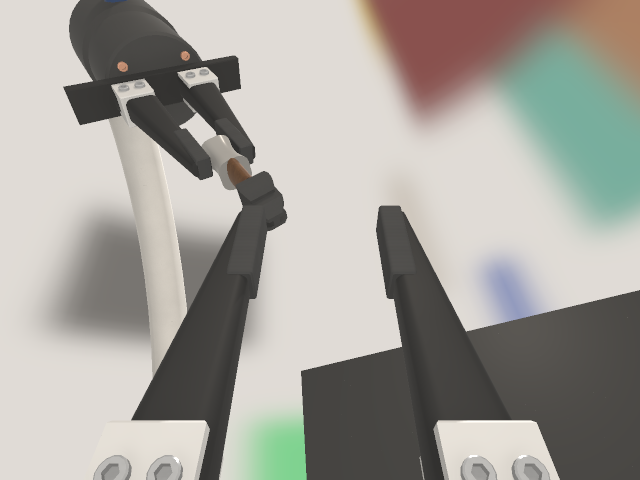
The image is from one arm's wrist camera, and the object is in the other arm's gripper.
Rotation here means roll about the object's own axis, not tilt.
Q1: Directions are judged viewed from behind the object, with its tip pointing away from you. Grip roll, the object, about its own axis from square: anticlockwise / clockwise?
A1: Clockwise

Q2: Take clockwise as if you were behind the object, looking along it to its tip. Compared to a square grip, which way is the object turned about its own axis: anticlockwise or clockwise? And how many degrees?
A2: Clockwise, 10°

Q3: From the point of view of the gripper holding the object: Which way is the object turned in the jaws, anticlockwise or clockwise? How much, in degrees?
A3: Clockwise, 10°
